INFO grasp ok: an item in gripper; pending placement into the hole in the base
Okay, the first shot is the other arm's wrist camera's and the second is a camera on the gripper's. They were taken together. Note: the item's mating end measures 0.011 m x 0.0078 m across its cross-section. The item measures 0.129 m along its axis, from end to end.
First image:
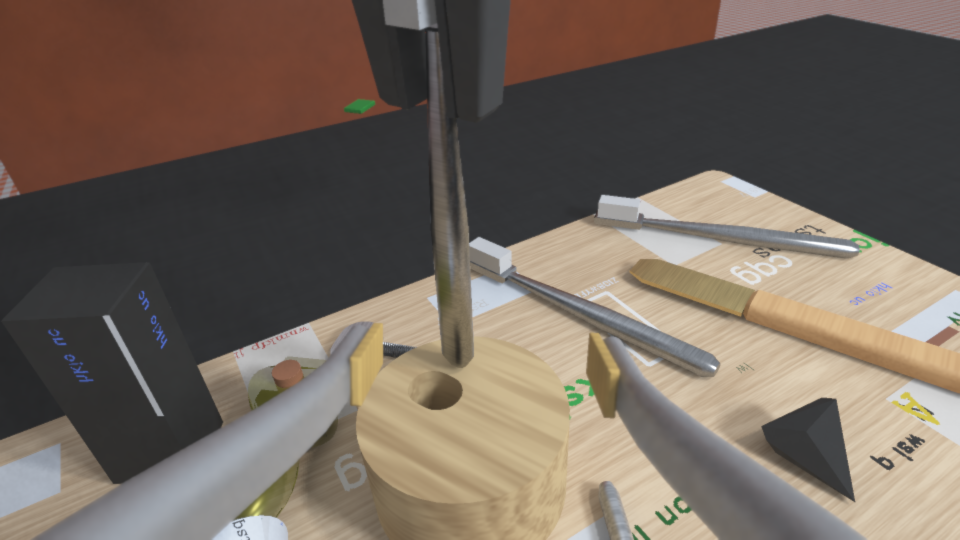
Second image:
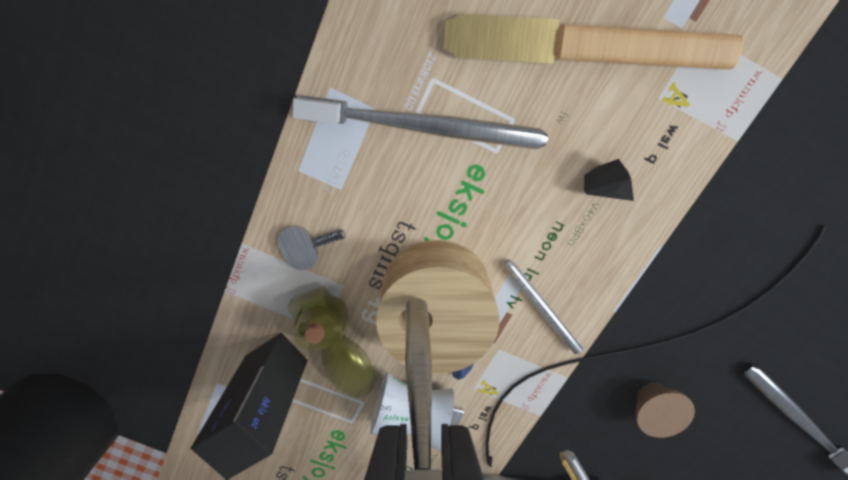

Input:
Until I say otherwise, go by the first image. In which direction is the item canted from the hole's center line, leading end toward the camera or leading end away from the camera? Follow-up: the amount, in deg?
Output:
away, 1.3°
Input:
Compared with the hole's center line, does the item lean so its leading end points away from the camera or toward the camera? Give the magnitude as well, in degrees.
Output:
away, 1.3°
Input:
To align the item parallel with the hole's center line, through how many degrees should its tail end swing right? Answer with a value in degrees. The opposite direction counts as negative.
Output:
-1.3
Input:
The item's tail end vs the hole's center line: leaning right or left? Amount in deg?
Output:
right, 1.3°
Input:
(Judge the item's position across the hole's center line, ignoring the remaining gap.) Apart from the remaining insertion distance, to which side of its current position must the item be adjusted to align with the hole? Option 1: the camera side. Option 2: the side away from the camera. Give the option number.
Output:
1
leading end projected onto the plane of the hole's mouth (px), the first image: (459, 366)
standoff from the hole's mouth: 2.3 mm
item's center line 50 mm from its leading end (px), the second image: (418, 363)
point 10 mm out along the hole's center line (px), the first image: (431, 367)
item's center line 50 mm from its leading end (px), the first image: (449, 232)
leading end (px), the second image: (416, 302)
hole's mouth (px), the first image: (435, 389)
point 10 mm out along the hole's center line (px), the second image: (415, 331)
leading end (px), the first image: (458, 361)
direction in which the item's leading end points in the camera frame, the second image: [-0.03, -0.37, 0.93]
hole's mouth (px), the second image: (415, 320)
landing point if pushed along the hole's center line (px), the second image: (416, 299)
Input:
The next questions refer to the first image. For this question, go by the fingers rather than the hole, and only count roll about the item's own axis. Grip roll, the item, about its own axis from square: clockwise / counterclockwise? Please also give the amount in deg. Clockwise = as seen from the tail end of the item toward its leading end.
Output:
0.0°
